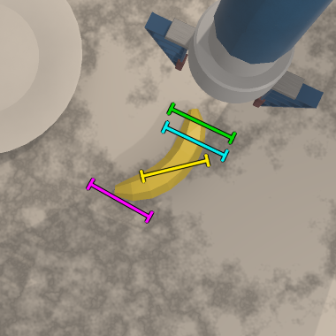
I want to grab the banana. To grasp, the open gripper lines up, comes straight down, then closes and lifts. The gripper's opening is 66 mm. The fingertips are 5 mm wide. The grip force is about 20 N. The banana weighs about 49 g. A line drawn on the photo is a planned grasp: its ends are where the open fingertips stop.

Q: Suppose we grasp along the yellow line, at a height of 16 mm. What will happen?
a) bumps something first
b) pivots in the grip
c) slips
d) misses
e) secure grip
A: a
